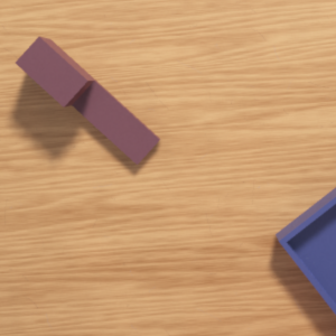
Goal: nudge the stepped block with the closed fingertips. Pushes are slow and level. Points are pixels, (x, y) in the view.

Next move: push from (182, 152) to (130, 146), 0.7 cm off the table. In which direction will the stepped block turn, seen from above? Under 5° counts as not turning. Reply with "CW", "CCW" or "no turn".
CW
